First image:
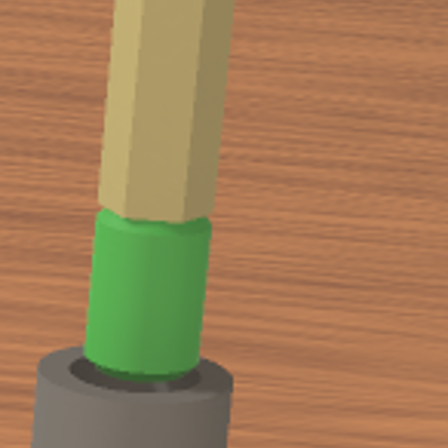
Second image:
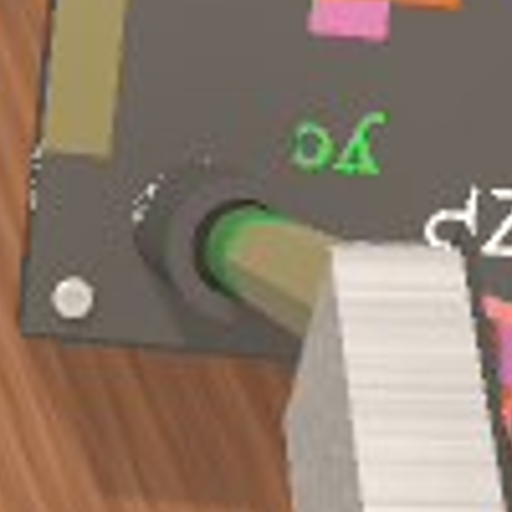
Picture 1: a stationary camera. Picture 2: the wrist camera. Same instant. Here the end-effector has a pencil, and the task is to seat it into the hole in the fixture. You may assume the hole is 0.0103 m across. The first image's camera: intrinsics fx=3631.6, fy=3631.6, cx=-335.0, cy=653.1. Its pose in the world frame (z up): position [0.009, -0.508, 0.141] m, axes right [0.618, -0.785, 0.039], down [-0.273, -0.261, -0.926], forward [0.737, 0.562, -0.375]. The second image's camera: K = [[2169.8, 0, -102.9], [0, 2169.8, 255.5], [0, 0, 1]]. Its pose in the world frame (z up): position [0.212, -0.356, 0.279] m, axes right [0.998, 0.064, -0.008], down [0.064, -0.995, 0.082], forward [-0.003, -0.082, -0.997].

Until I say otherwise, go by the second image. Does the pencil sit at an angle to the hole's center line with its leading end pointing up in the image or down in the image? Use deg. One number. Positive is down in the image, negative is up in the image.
0

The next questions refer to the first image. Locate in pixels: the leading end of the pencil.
x=140, y=368

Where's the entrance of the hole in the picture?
x=135, y=372

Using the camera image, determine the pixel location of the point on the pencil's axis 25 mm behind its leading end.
x=169, y=52

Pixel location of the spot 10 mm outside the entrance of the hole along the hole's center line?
x=146, y=248

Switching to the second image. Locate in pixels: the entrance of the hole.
x=241, y=249

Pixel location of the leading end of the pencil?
x=248, y=249

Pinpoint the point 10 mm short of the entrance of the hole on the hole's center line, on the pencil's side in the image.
x=256, y=257

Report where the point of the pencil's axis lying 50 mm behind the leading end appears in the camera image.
x=346, y=299

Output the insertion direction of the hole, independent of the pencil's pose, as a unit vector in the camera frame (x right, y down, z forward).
[0.01, -0.08, 1.00]

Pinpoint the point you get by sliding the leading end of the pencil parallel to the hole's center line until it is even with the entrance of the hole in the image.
x=247, y=249

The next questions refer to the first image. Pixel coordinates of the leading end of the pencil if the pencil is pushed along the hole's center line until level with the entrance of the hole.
x=140, y=370
